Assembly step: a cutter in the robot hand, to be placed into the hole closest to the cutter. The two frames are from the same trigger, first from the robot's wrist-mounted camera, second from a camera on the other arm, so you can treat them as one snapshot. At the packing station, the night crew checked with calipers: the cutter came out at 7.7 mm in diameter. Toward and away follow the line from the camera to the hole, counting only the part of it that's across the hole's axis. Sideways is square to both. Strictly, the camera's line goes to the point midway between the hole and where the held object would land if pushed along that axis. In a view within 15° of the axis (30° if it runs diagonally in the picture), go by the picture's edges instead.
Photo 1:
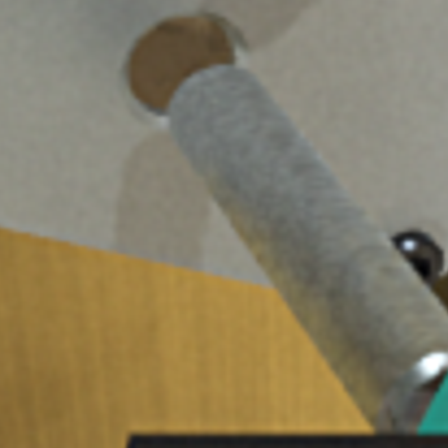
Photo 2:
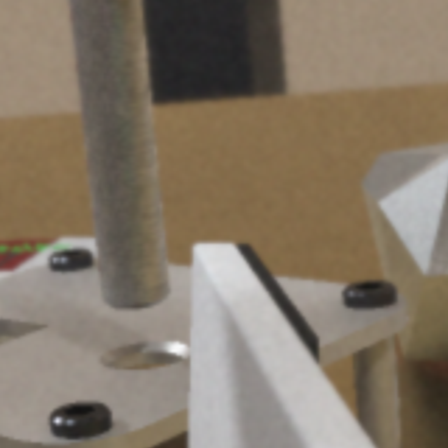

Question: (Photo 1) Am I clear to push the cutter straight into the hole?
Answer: Yes. It's lined up and straight, so push it straight in.
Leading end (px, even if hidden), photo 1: (213, 107)
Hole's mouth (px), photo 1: (186, 73)
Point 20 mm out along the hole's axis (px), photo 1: (282, 202)
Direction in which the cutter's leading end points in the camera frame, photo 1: [-0.45, -0.51, 0.74]
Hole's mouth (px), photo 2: (144, 355)
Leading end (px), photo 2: (136, 302)
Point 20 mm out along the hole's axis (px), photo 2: (126, 182)
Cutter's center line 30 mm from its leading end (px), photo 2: (108, 33)
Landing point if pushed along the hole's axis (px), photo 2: (142, 355)
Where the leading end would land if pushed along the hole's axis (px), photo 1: (185, 69)
